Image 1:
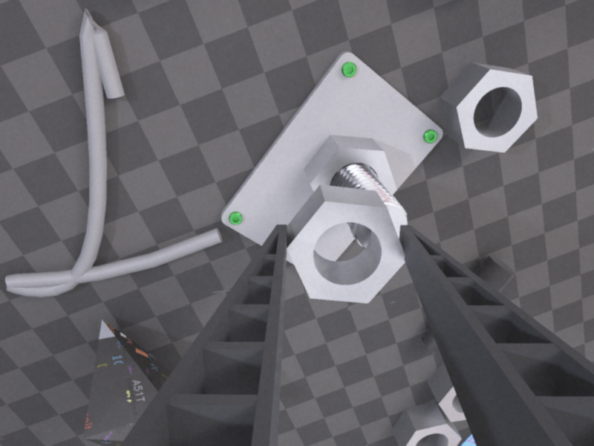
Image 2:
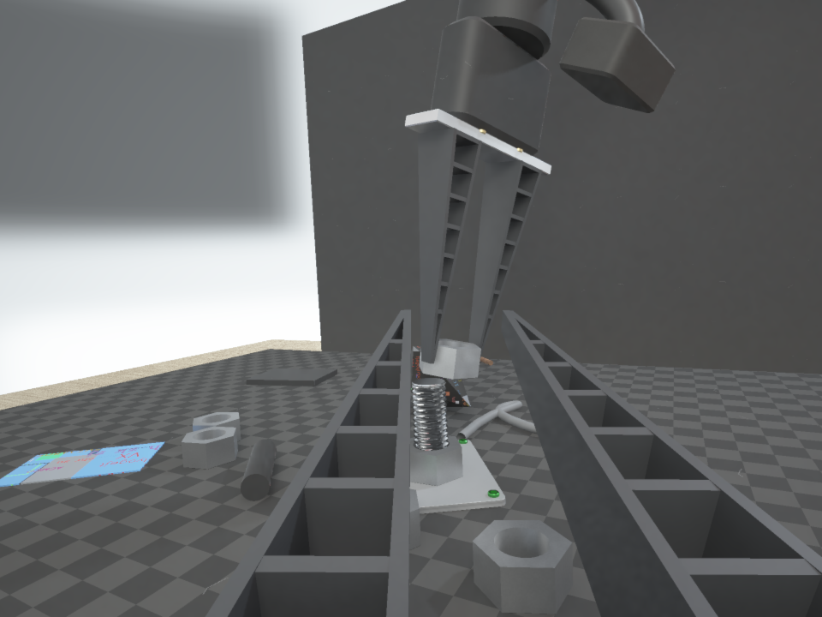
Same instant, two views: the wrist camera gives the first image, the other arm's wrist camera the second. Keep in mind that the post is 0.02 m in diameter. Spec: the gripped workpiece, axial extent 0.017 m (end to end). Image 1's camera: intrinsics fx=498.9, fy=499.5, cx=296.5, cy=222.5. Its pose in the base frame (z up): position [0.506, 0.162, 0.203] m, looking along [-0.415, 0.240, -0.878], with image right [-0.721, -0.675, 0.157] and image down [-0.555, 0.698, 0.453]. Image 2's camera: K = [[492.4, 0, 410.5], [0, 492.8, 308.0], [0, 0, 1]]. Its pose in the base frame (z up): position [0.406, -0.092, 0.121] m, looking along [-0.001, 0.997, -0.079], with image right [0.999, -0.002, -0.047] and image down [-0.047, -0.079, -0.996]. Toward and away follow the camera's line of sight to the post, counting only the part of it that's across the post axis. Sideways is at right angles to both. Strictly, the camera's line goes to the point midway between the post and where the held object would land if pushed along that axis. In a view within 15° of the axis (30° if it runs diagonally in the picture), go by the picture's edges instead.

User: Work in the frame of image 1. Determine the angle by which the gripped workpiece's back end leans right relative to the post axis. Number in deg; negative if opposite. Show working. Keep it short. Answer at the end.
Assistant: Leading end at [340, 233]
10 mm back along its center line: [344, 245]
If it were straight, that would be at [347, 248]
The difference has a component of 1.4 px left
At about 3.17 px/mm, that's 1.4 / 3.17 = 0.4 mm
Its back end leans asin(0.4 / 10) = 2° that way, so its leading end points right
=> -2
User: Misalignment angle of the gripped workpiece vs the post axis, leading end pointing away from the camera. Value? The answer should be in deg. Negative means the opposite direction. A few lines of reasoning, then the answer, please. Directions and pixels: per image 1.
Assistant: If it were straight, the gripped workpiece would be seen about 32° from end-on
It's seen about 24° from end-on
Its back end leans 32 - 24 = 8° toward the camera, so its leading end points away from the camera
=> +8
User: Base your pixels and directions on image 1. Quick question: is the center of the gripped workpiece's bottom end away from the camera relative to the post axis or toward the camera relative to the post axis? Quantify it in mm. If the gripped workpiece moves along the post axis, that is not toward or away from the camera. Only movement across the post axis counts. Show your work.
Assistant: Image 1: leading end at [340, 233], post at [381, 228]
Image 2: leading end at [447, 372], post at [428, 381]
Let g be the gap along the axis, d the offset away from image 1's camera, and s the offset to the right in image 1
s ≈ -13.0 mm
In image 1 it looks -6.1 mm out along the axis: 0.55 g + 0.83 d + 0.06 s = -6.1
In image 2 it looks 4.9 mm out along the axis: 0.97 g + 0.06 d - 0.22 s = 4.9
Solving: g = 2.6 mm, d = -8.1 mm
=> Toward, 8.1 mm
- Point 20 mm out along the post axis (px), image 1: [401, 258]
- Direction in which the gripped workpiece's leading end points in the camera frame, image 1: [-0.05, -0.36, 0.93]
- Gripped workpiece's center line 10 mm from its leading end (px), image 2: [449, 355]
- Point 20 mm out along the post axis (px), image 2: [426, 346]
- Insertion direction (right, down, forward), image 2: [0.05, 1.00, 0.08]
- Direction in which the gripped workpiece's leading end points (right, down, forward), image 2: [-0.11, 0.99, 0.08]
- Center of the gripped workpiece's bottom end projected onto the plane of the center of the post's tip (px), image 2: [447, 376]
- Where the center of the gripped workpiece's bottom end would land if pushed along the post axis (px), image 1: [338, 229]
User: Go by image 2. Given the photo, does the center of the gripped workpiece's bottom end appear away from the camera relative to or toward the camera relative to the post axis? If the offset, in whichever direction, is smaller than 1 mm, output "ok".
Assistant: Away
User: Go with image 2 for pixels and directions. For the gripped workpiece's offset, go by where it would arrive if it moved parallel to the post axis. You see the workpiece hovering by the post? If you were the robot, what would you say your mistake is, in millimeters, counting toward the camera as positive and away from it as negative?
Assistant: -10.4 mm
